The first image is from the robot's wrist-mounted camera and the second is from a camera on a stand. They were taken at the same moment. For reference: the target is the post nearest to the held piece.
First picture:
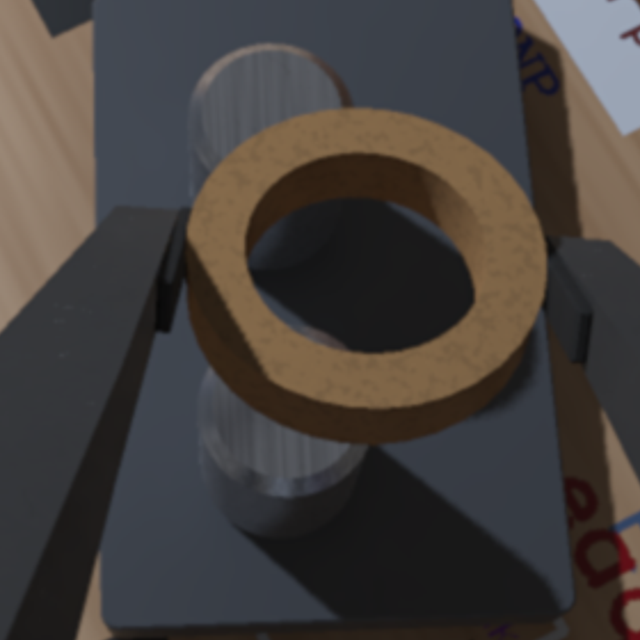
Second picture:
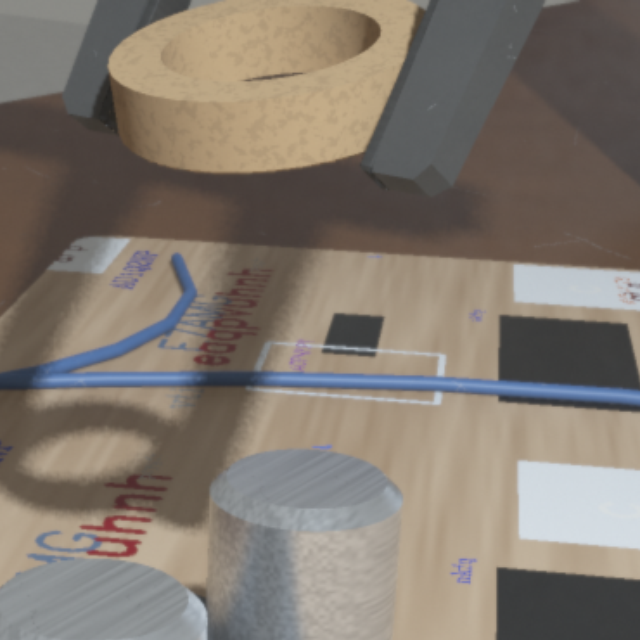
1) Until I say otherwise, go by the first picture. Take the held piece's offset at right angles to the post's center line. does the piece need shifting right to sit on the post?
no
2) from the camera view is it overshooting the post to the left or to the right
to the right
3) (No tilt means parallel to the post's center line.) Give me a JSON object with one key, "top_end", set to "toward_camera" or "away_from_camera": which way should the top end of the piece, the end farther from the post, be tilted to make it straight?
{"top_end": "toward_camera"}
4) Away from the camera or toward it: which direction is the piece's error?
Away from the camera.
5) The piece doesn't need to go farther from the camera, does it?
No, it doesn't.
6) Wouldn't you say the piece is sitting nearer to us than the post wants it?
No
